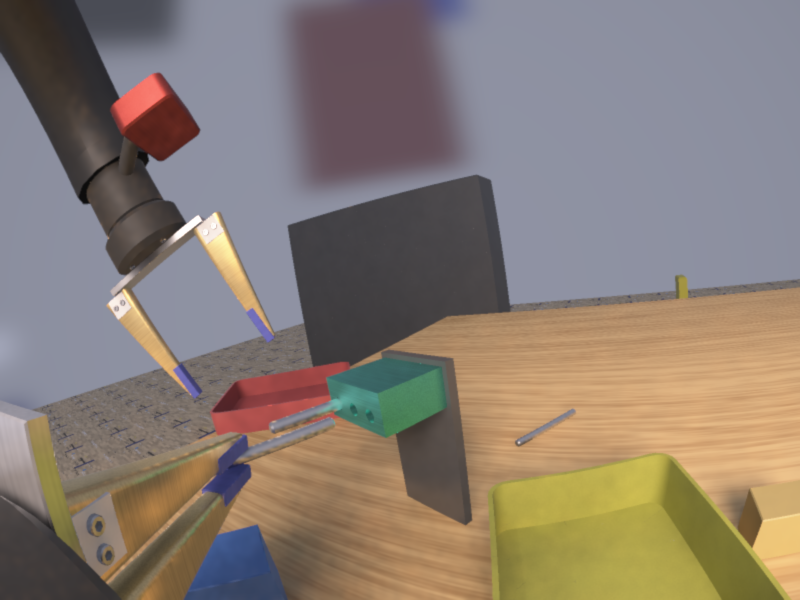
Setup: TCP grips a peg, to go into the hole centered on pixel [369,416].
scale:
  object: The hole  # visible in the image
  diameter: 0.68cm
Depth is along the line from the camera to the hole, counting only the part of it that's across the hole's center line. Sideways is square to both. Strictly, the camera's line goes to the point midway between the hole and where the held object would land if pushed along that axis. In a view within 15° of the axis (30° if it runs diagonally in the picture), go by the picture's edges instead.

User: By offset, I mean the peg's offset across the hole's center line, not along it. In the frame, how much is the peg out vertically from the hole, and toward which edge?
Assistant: 4.0 mm, toward the top edge
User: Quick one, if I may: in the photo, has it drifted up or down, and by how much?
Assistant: Up, 4.0 mm
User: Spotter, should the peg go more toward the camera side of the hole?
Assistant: Yes
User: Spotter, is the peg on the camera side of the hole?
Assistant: No
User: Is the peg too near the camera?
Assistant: No
